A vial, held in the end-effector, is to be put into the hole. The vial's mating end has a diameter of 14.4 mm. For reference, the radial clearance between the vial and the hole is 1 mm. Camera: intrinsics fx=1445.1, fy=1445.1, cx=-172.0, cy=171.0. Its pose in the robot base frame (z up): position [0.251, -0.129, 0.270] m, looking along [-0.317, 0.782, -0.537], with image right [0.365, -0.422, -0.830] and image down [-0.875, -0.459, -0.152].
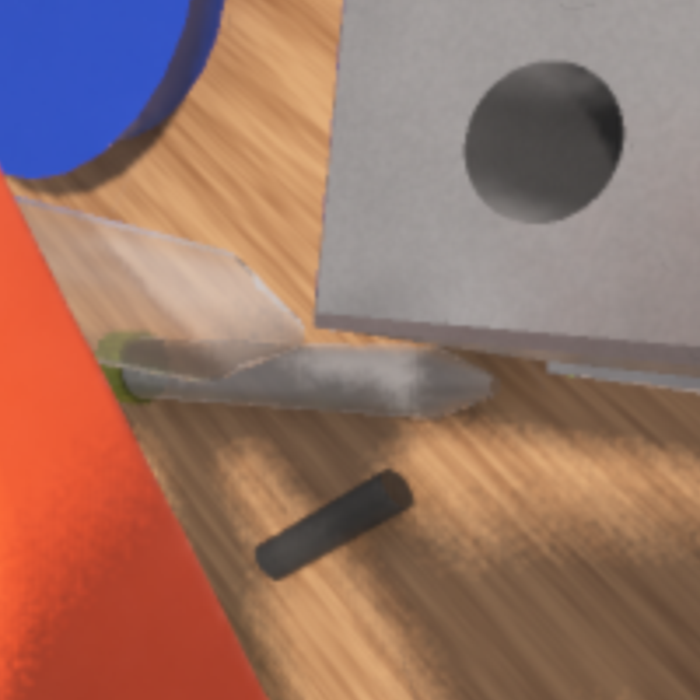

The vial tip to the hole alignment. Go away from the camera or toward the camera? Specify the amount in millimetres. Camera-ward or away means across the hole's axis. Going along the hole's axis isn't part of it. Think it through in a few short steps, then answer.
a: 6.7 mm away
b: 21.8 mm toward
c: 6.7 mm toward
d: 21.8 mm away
Tip at [292, 334], hole at [540, 142]
Gap along the axis ≈ 2.9 mm
Pushed straight in, it lands at [309, 336]
Its miss has a component of 183.8 px away from the camera
Scale that way ≈ 8.44 px/mm
Offset = 183.8 / 8.44 = 21.8 mm
Final answer: b
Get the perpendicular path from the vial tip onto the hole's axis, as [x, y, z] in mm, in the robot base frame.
[30.6, -12.0, 0.0]
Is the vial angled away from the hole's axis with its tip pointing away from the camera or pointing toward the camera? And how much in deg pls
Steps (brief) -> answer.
If it were straight, the vial would be seen about 39° from end-on
It's seen about 43° from end-on
Its rear end leans 43 - 39 = 4° away from the camera, so its tip points toward the camera
Final answer: 4° toward
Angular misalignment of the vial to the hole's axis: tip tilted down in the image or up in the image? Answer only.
down
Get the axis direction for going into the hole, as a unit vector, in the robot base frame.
[0.00, 0.00, -1.00]
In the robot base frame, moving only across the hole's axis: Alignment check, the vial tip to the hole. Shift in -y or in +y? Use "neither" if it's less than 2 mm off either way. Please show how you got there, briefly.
Move down in the image ≈ -24.7 mm, along [-0.94, -0.34, 0.00]
Move away from the camera ≈ -21.8 mm, along [-0.34, 0.94, 0.00]
y: -24.7 × -0.34 + -21.8 × 0.94 = -12.1 mm
Final answer: -y
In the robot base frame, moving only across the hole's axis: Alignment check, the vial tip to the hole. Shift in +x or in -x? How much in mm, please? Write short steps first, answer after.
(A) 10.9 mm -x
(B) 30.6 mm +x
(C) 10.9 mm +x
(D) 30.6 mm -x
Move down in the image ≈ -24.7 mm, along [-0.94, -0.34, 0.00]
Move away from the camera ≈ -21.8 mm, along [-0.34, 0.94, 0.00]
x: -24.7 × -0.94 + -21.8 × -0.34 = 30.6 mm
Final answer: B
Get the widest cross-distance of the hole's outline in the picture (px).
170
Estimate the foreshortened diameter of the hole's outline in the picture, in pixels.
152
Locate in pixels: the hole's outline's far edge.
[466, 132]
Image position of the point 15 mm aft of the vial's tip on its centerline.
[192, 311]
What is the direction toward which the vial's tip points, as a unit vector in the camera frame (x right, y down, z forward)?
[0.85, 0.21, 0.48]
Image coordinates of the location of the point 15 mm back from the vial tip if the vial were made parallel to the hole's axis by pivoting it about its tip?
[197, 321]
